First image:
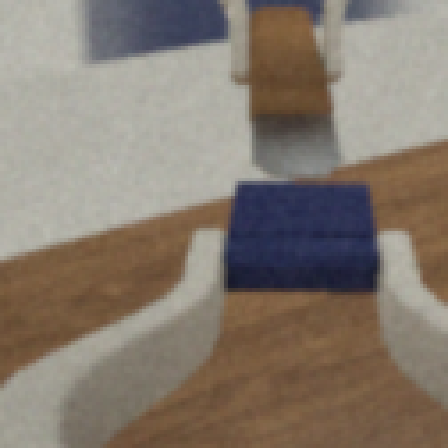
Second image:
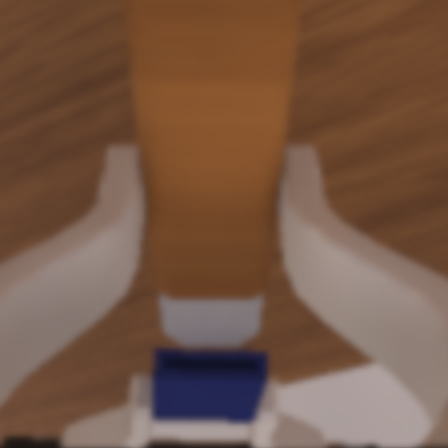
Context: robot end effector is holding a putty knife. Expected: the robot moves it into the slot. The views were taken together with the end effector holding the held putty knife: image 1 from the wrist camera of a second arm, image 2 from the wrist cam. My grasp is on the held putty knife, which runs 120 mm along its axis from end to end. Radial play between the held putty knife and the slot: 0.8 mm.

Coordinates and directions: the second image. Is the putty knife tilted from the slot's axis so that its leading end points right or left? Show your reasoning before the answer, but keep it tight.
Leading end at [211, 344]
50 mm back along its center line: [211, 234]
If it were straight, that would be at [230, 223]
The difference has a component of 16.6 px left
At about 5.93 px/mm, that's 16.6 / 5.93 = 2.8 mm
Its tail end leans asin(2.8 / 50) = 3° that way, so its leading end points right
Answer: right
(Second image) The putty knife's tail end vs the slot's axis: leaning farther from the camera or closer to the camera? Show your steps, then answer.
Leading end at [211, 344]
50 mm back along its center line: [211, 234]
If it were straight, that would be at [230, 223]
The difference has a component of 12.5 px closer to the camera
At about 5.06 px/mm, that's 12.5 / 5.06 = 2.5 mm
Its tail end leans asin(2.5 / 50) = 3° that way, so its leading end points farther from the camera
Answer: closer
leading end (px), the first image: [299, 176]
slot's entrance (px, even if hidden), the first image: [302, 199]
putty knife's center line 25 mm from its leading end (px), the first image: [293, 130]
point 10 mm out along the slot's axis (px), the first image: [302, 179]
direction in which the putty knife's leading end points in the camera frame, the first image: [0.06, 0.51, -0.86]
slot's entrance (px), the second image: [210, 364]
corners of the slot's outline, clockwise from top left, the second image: [164, 358], [257, 360], [257, 371], [163, 368]
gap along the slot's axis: 11.1 mm
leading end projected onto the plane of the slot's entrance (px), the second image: [207, 364]
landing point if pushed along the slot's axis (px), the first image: [299, 199]
